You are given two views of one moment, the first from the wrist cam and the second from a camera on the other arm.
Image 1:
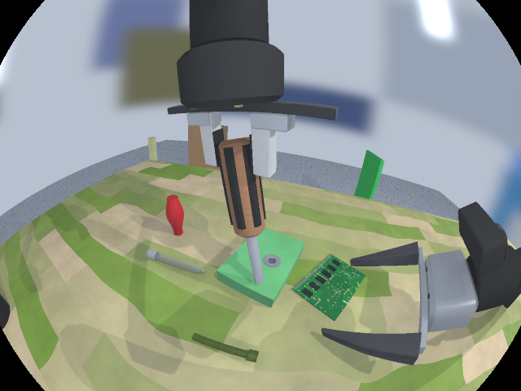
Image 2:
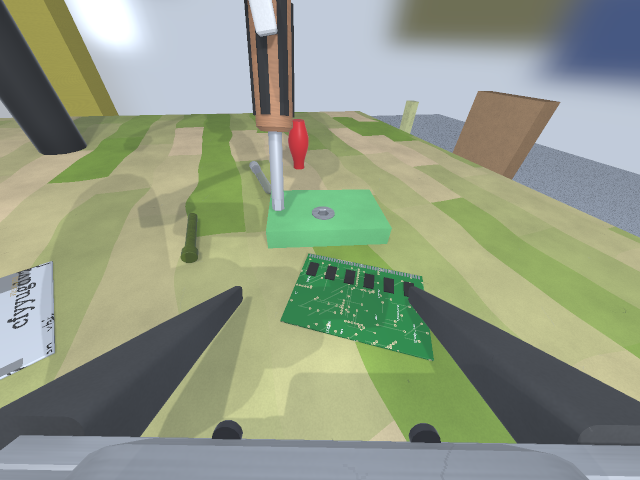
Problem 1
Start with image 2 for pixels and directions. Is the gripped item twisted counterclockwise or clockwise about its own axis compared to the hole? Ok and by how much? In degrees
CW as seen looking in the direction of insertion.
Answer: Unclear from this view: probably between 19° clockwise and 10° counterclockwise. I'd look again from closer, or from another side.
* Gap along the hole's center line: 5.8 mm
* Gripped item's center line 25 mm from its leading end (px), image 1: (255, 262)
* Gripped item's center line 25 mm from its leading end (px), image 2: (277, 179)
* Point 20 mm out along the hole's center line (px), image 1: (274, 248)
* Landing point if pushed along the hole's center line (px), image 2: (278, 215)
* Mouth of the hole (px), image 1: (272, 260)
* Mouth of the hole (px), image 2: (323, 212)
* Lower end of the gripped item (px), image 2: (278, 209)
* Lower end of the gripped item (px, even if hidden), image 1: (259, 280)
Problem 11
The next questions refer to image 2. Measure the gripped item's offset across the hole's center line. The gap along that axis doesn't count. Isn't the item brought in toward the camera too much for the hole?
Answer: Yes
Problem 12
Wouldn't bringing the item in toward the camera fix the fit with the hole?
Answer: No
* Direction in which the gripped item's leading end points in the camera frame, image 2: [-0.04, 0.90, 0.43]
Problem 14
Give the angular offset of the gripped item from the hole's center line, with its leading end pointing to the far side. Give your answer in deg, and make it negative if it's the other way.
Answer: -14
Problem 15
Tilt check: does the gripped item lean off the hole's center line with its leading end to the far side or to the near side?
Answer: Near side
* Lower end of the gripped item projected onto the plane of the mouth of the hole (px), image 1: (258, 284)
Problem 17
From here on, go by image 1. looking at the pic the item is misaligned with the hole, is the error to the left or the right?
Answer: to the left
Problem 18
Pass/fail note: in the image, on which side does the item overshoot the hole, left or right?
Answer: Left
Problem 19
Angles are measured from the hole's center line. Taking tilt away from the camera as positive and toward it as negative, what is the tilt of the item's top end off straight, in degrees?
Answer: +6°
